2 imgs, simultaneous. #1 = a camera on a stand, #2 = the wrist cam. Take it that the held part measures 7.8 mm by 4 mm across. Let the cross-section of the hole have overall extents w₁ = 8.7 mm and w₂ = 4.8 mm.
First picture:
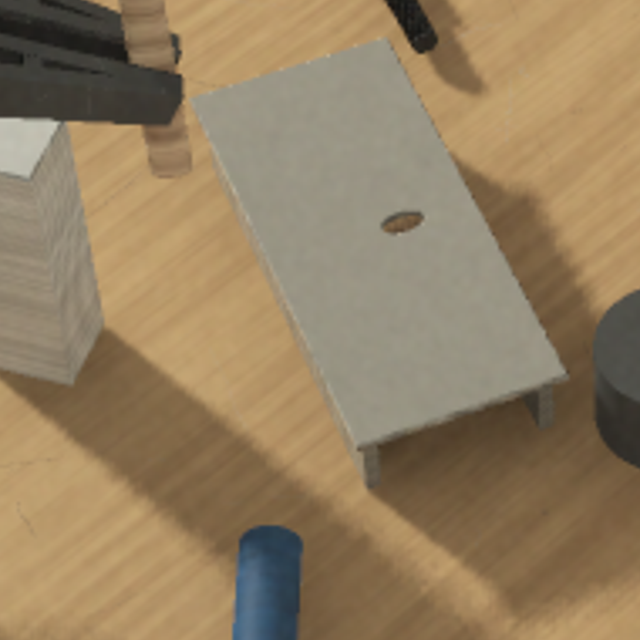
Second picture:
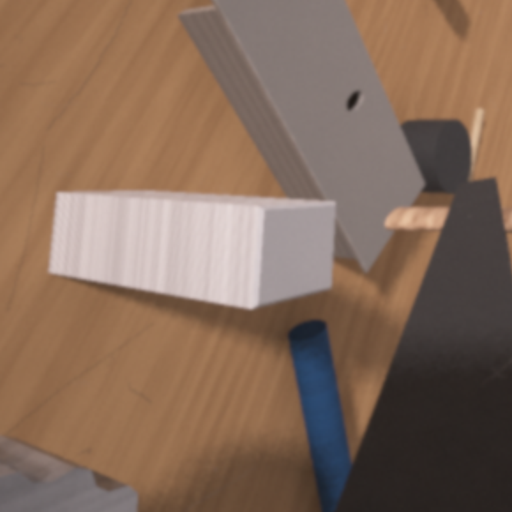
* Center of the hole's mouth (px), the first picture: [403, 221]
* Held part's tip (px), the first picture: [172, 170]
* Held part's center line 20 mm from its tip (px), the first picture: [157, 90]
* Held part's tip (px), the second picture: [395, 218]
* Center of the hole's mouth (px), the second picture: [355, 100]
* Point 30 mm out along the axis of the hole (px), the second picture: [437, 97]
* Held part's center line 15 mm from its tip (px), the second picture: [450, 219]
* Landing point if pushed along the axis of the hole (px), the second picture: [270, 209]
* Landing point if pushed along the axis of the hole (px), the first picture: [193, 307]
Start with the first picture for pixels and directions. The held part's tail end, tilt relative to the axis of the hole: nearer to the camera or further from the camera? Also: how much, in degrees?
4 degrees further
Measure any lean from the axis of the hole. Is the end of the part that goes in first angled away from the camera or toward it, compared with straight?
toward
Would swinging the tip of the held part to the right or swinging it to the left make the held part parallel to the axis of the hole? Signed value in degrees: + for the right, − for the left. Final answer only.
-1
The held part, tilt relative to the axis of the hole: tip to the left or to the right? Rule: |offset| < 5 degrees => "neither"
neither
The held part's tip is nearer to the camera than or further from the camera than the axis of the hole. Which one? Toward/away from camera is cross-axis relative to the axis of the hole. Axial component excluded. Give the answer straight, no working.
Nearer
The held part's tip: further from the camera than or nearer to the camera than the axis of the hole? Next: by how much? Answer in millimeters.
15.3 mm nearer
